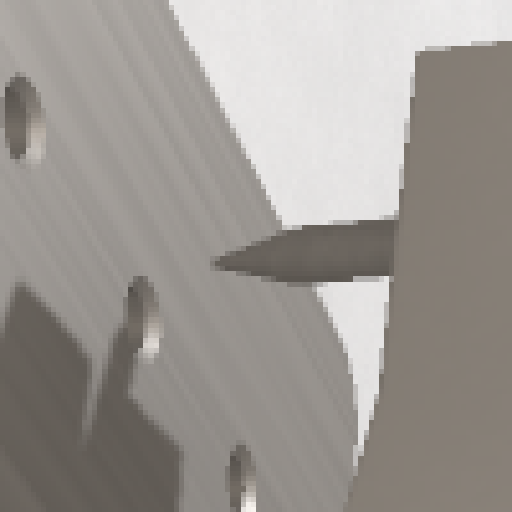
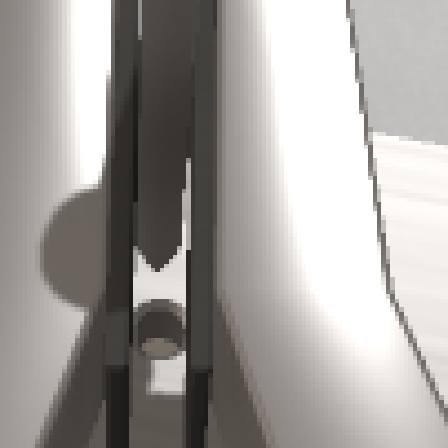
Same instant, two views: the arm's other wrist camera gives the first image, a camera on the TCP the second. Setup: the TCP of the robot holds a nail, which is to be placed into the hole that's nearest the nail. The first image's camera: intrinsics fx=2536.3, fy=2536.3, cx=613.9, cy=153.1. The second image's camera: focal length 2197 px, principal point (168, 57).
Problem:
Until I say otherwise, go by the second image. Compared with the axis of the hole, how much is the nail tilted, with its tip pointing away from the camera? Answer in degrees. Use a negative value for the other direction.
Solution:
-0.2
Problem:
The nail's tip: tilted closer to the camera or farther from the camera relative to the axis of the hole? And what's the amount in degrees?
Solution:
0.2° closer
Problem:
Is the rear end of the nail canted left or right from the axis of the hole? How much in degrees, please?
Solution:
0.4° right
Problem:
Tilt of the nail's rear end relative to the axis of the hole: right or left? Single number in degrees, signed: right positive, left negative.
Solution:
0.4
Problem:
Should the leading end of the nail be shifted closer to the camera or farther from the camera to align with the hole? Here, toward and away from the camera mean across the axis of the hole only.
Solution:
closer
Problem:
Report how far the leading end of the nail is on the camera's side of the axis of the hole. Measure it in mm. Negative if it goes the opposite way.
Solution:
-2.7
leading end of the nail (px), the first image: (214, 263)
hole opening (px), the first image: (143, 319)
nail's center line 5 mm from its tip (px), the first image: (306, 255)
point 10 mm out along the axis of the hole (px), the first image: (327, 303)
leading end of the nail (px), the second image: (156, 269)
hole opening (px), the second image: (160, 329)
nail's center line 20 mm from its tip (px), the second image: (163, 127)
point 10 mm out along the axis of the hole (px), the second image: (162, 267)
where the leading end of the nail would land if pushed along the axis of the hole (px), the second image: (156, 292)
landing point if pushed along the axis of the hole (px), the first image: (146, 270)
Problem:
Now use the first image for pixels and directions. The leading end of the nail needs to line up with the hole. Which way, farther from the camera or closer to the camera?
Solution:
closer
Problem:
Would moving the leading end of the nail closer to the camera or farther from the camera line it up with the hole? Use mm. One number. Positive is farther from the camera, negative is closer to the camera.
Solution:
-1.0
